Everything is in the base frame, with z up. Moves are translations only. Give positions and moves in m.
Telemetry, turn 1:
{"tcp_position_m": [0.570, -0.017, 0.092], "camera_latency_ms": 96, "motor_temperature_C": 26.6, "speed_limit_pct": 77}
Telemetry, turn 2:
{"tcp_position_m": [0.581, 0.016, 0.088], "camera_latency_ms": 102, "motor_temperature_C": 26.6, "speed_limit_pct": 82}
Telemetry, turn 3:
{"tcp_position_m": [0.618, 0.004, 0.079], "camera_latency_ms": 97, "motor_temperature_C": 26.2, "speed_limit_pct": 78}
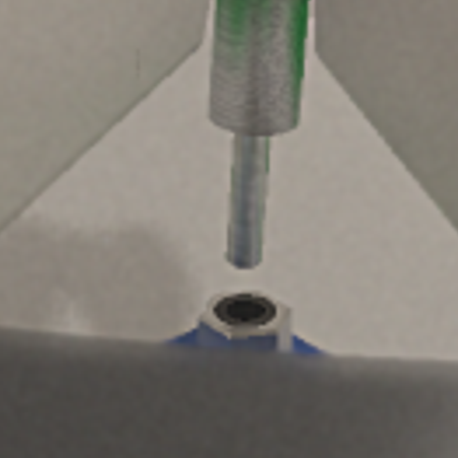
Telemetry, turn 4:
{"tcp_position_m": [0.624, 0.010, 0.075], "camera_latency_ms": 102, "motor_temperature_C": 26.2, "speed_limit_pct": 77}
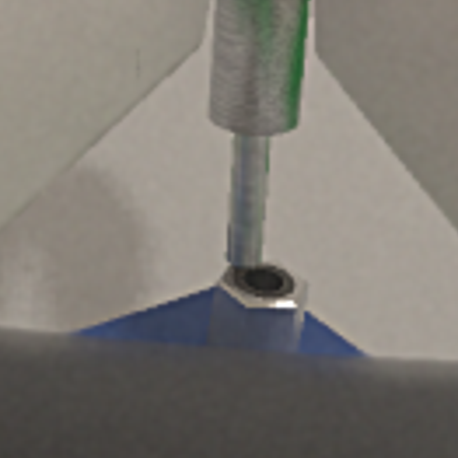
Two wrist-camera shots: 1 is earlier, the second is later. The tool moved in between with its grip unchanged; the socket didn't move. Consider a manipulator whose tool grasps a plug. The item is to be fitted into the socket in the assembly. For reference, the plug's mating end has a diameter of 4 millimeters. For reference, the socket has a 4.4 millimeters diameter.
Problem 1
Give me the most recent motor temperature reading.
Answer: 26.2 C
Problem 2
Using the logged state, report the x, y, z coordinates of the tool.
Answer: [0.624, 0.010, 0.075]
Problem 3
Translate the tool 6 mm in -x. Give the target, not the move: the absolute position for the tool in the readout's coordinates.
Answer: [0.618, 0.010, 0.075]
